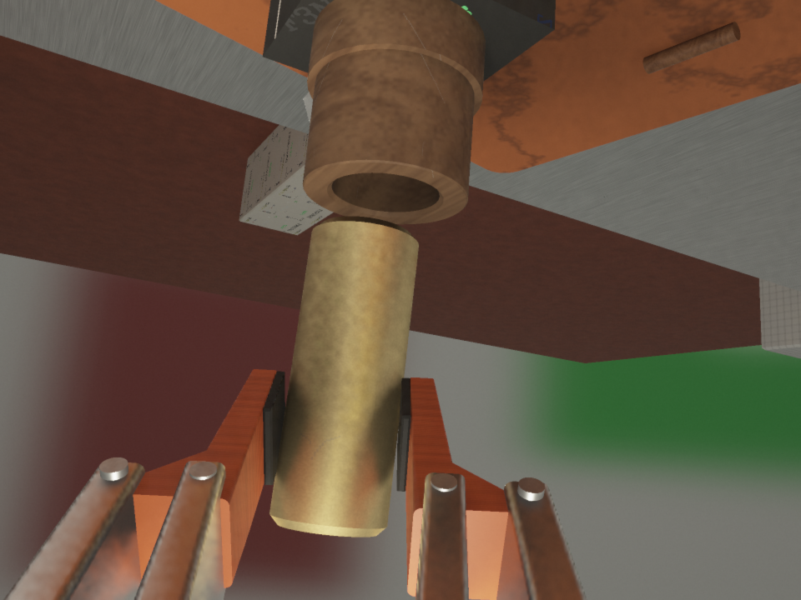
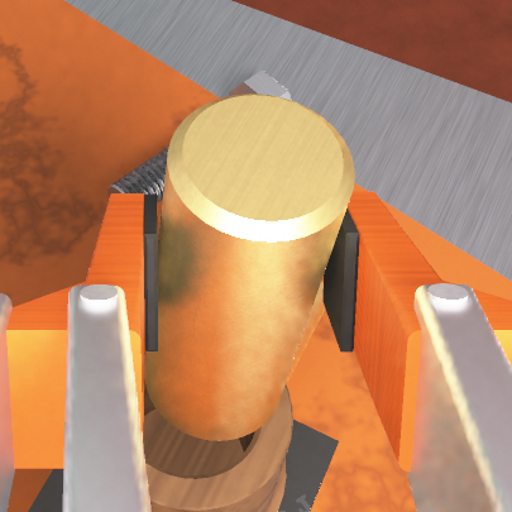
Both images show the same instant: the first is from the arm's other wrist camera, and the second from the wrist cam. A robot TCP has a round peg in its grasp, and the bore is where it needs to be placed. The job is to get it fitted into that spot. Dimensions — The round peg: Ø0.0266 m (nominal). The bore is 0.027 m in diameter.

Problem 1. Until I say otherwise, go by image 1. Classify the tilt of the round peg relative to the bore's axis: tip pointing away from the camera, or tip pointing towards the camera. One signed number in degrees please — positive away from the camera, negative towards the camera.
0
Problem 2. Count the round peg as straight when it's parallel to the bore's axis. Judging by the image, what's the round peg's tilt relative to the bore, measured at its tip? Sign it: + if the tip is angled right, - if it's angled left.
2°
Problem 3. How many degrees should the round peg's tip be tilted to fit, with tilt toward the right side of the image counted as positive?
-2°
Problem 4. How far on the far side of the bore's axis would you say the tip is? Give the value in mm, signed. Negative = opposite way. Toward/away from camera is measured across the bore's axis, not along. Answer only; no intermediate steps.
2
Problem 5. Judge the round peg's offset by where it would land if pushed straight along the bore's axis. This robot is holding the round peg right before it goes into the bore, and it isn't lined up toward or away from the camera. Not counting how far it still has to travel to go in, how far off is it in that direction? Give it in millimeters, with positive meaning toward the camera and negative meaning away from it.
-2 mm
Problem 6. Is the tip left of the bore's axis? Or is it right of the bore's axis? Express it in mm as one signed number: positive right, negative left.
-4
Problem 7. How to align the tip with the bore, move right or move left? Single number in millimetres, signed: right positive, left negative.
4
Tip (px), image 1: (366, 232)
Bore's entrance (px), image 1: (385, 196)
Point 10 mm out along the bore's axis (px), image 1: (381, 234)
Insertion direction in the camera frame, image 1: [0.08, -0.97, 0.22]
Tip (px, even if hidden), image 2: (212, 379)
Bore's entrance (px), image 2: (190, 408)
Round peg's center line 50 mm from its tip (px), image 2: (244, 236)
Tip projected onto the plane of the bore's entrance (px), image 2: (209, 400)
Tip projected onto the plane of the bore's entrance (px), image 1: (369, 198)
